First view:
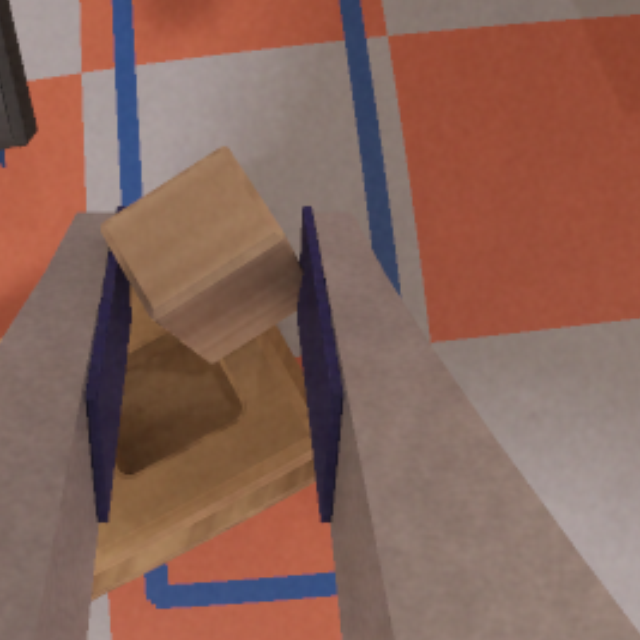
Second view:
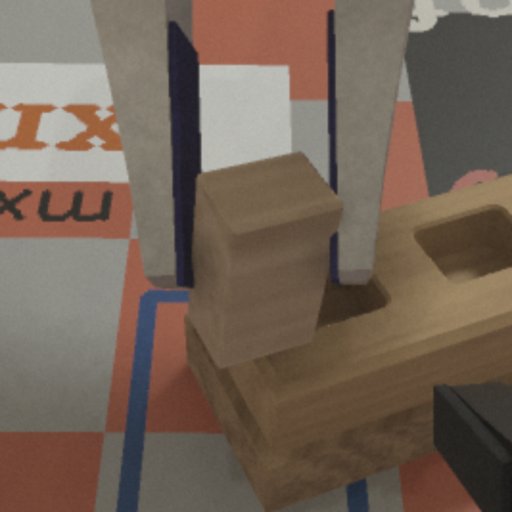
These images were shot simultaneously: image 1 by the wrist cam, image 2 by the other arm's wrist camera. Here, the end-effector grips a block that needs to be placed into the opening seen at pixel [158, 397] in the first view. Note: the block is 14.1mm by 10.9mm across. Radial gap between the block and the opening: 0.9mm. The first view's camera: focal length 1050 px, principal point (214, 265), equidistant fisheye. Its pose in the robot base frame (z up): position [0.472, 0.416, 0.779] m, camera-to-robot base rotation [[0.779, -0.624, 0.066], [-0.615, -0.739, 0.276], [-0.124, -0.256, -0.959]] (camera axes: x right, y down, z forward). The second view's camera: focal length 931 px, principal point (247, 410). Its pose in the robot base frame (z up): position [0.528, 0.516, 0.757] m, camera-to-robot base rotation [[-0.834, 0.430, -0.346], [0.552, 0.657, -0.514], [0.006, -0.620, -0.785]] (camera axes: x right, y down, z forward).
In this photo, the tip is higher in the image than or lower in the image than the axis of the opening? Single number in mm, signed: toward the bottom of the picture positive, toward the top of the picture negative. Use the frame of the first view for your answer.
-11

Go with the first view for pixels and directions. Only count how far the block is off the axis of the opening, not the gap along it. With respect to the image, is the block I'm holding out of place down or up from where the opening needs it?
up

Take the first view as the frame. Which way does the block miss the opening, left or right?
right

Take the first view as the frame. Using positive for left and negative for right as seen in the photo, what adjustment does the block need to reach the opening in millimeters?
+10 mm

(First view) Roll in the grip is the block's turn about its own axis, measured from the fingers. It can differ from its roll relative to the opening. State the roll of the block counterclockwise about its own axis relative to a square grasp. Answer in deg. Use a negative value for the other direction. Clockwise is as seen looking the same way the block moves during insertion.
30

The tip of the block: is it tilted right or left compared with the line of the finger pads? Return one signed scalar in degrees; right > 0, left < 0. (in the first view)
13

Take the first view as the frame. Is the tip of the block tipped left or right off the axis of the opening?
right
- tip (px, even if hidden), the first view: (240, 292)
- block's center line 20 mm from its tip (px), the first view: (199, 243)
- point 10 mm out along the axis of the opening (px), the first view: (141, 384)
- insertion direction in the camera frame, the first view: [0.12, 0.26, 0.96]
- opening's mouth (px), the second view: (322, 289)
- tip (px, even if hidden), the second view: (249, 330)
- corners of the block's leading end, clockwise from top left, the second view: (192, 318), (275, 295), (306, 342), (221, 367)
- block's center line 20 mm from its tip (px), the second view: (266, 216)
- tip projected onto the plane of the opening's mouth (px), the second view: (249, 342)
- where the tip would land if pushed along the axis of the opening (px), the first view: (243, 297)
